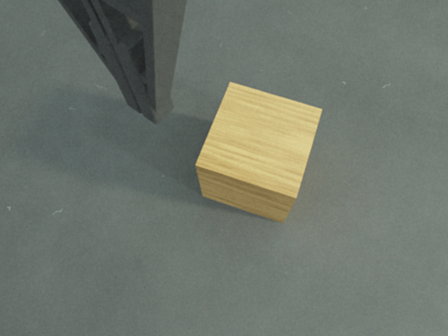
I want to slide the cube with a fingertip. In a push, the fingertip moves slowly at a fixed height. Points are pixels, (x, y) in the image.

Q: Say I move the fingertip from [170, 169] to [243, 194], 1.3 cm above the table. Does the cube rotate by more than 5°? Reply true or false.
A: true
